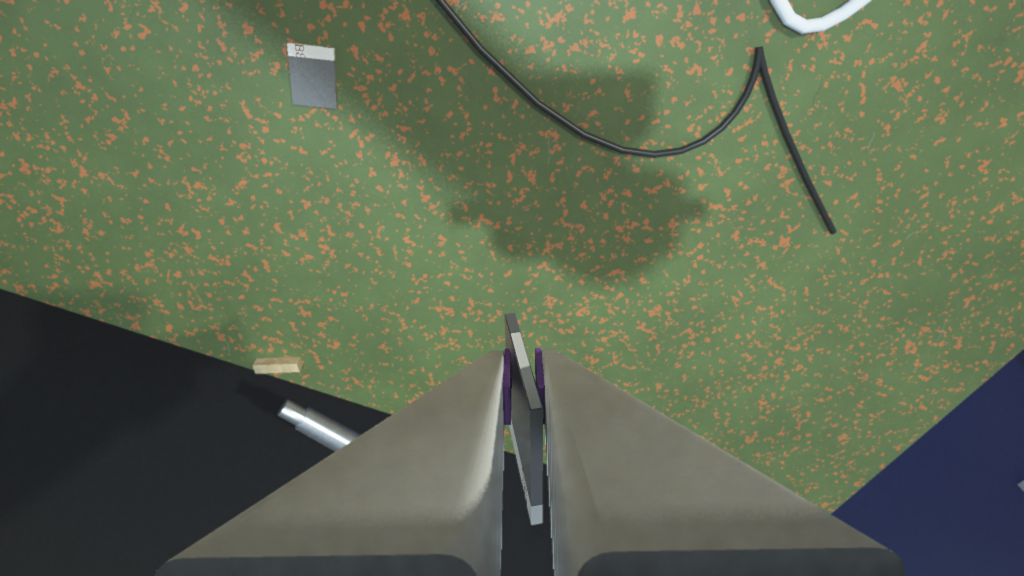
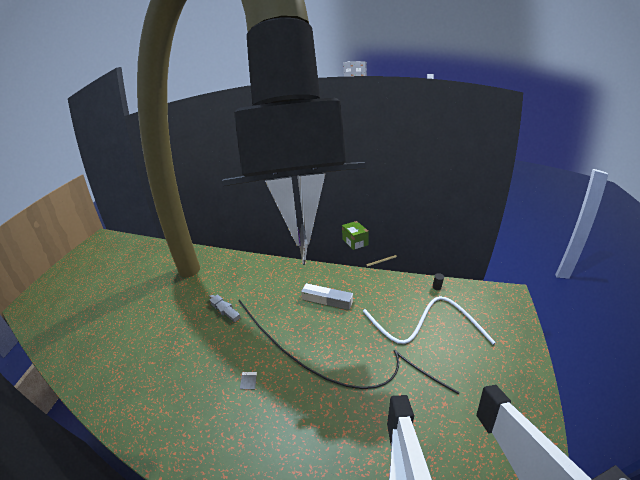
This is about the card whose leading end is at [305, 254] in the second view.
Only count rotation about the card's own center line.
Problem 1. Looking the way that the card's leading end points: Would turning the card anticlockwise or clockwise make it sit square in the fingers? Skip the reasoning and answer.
Clockwise

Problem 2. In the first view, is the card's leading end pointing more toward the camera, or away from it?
Away
